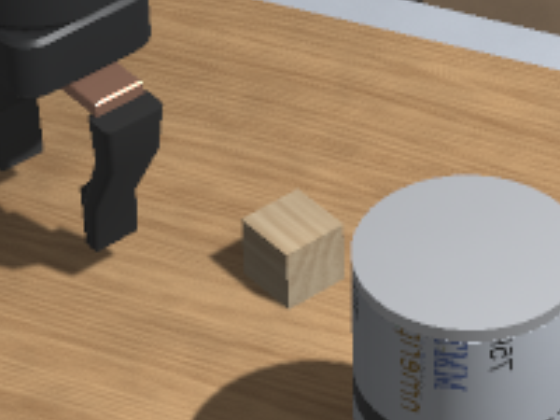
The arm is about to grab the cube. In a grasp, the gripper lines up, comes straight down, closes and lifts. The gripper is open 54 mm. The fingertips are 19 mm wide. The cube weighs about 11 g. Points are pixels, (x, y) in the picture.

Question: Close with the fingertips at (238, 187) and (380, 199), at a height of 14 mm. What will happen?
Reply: The fingers miss it, and close on air.
